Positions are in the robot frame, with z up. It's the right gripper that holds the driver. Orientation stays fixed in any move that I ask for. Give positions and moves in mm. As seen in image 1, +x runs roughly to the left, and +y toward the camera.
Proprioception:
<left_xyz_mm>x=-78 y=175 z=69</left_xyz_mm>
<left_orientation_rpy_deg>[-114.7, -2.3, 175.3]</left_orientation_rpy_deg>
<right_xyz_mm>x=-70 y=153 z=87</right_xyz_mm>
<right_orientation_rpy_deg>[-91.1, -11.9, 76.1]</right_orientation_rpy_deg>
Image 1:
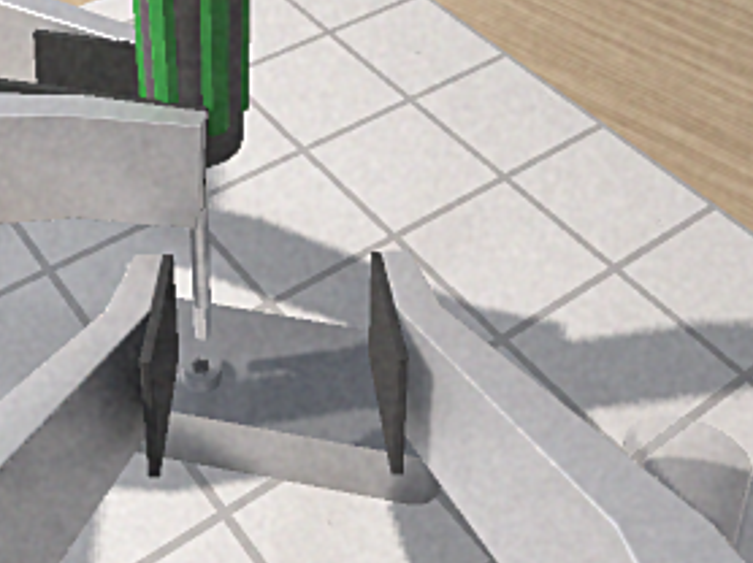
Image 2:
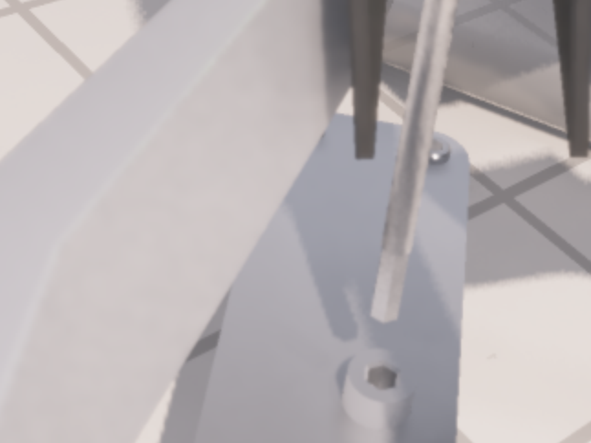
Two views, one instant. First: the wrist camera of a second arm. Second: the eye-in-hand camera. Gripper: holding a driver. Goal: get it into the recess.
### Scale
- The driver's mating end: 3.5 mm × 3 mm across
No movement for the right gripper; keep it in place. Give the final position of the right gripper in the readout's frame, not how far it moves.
x=-70 y=153 z=87
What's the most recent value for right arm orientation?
[-91.1, -11.9, 76.1]
